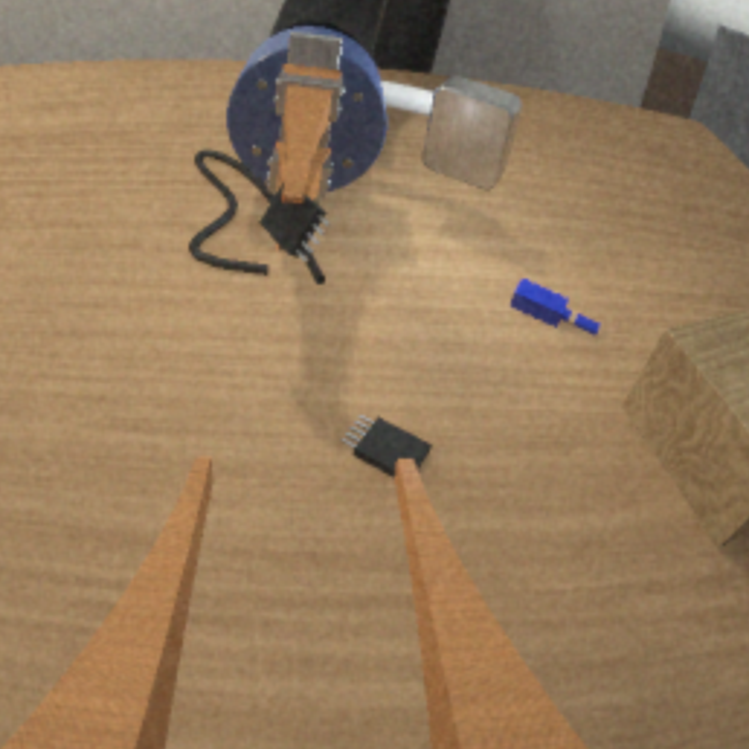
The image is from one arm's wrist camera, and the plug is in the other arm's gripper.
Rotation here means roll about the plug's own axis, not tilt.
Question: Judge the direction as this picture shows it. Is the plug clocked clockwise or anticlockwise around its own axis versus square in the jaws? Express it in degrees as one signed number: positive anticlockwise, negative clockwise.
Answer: -30
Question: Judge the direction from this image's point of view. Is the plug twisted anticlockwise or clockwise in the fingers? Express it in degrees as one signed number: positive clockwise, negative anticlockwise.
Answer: +30
